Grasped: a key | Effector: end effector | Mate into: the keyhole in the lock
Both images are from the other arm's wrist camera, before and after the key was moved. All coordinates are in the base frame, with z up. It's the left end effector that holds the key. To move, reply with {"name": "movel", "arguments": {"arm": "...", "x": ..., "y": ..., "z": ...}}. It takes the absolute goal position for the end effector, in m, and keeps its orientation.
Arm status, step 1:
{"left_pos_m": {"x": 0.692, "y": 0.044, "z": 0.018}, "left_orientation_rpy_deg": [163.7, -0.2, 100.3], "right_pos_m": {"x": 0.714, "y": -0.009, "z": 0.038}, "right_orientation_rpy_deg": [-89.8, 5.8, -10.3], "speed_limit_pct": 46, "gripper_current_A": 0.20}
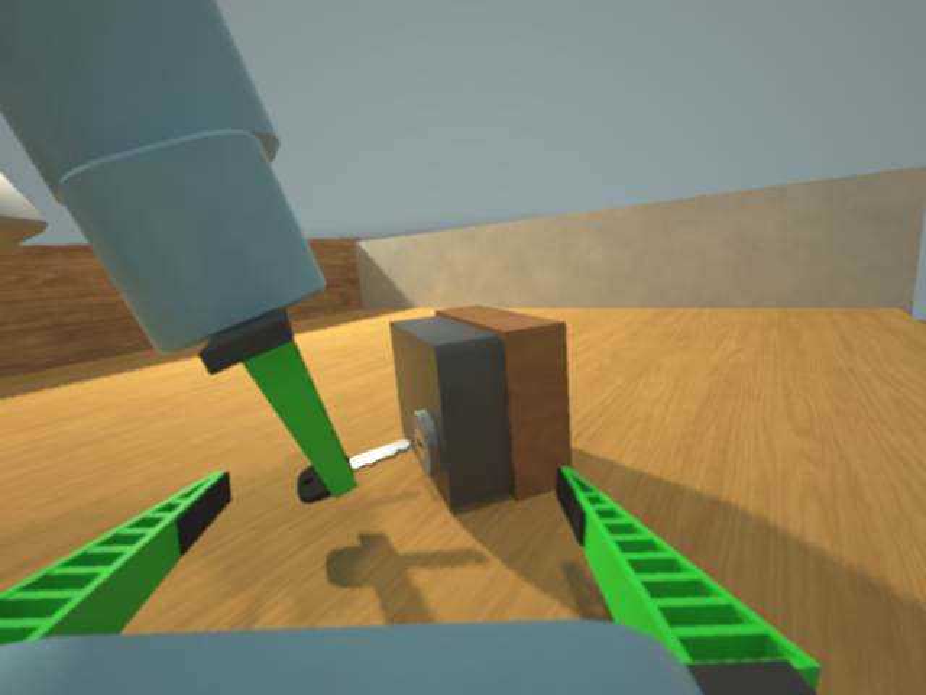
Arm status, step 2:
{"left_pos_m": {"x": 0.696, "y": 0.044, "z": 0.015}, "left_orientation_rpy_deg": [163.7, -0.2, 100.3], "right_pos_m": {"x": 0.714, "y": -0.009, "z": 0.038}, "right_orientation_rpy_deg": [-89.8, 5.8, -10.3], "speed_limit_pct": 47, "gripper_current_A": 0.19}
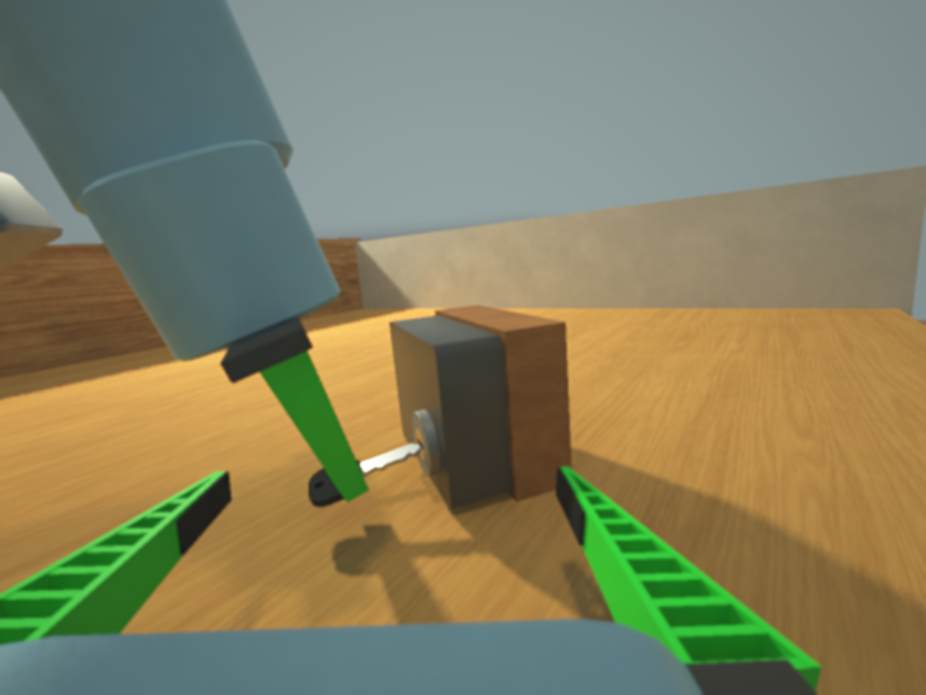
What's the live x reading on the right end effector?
0.714 m
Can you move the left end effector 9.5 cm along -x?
{"name": "movel", "arguments": {"arm": "left", "x": 0.601, "y": 0.044, "z": 0.015}}
